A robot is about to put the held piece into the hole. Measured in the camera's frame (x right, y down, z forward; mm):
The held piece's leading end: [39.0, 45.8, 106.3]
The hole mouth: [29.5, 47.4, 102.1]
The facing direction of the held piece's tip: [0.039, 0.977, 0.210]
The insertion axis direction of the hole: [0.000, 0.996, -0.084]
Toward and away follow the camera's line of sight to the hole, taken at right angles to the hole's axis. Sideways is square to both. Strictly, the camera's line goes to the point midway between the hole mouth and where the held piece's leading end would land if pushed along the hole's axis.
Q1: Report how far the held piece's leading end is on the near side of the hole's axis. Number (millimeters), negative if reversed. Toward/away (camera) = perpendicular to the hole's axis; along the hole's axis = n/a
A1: -6.8

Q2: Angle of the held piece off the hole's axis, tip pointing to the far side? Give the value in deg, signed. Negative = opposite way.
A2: +17

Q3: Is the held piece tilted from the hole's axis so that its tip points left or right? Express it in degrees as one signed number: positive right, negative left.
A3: -3

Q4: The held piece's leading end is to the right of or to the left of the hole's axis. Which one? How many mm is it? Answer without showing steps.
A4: 7.9 mm right
